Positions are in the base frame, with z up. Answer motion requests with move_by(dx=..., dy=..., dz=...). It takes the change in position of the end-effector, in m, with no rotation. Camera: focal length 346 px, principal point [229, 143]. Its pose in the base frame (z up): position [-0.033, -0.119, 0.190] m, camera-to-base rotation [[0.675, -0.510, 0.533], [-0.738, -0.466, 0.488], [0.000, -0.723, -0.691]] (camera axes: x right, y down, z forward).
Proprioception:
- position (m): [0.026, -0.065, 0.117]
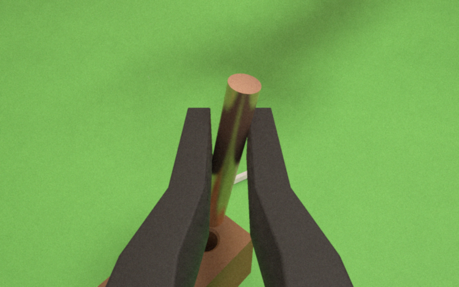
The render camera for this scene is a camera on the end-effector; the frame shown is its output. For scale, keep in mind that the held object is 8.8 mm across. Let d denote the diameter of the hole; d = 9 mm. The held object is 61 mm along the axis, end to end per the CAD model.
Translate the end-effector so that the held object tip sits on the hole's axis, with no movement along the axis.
move_by(dx=-0.005, dy=-0.001, dz=0.000)
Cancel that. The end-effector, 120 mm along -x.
move_by(dx=-0.120, dy=0.000, dz=0.000)
